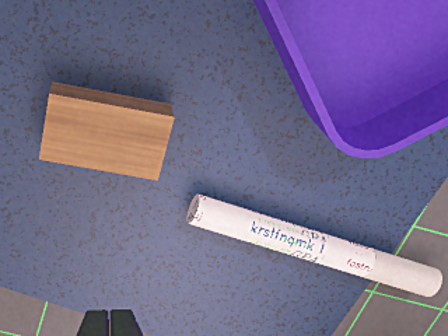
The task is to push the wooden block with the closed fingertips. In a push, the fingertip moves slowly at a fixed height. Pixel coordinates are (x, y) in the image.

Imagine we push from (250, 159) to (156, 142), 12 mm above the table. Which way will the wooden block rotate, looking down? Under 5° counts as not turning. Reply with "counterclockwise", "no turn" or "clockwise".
no turn
